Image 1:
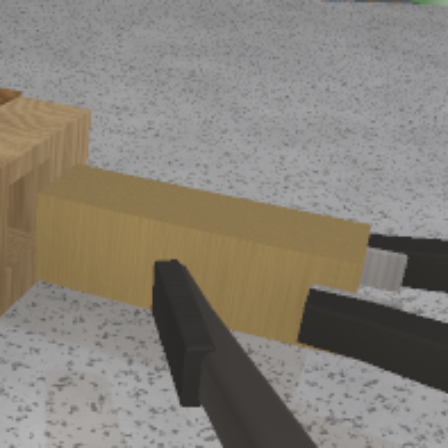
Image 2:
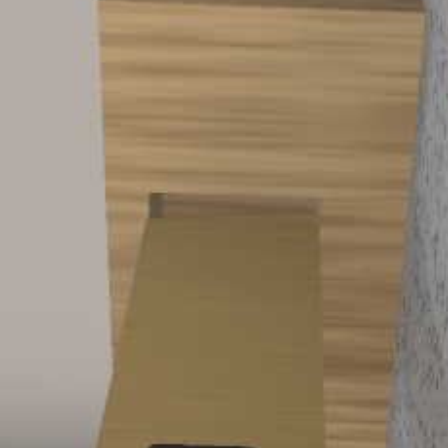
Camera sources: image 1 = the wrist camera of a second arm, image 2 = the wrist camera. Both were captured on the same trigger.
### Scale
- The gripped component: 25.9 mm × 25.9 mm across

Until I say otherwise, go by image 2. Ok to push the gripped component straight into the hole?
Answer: Yes. It's lined up and straight, so push it straight in.

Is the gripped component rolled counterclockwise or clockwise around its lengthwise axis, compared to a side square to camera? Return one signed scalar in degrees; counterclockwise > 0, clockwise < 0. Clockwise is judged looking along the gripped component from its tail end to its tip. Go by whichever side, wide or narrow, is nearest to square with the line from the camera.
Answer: 3.7

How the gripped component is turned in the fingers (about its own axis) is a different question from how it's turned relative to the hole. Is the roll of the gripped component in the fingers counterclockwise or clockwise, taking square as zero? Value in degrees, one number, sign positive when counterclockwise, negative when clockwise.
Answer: 0.0
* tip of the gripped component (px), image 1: (55, 219)
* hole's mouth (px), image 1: (29, 212)
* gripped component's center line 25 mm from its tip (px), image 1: (138, 239)
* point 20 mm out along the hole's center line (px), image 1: (93, 228)
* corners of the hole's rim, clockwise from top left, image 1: (9, 185), (51, 155), (47, 236), (6, 272)
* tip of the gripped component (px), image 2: (231, 297)
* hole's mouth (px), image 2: (233, 271)
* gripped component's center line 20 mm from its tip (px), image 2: (225, 365)
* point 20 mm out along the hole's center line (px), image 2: (228, 335)
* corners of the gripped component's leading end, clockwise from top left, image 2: (146, 218), (319, 224), (311, 371), (149, 366)
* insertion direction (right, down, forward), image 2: [0.00, -0.54, 0.84]
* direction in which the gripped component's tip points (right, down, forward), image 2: [0.00, -0.54, 0.84]
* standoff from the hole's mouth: 8.4 mm
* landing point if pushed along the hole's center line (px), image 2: (233, 272)
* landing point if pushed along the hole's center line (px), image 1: (29, 213)

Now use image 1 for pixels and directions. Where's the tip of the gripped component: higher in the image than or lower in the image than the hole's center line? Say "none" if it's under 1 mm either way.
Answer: none
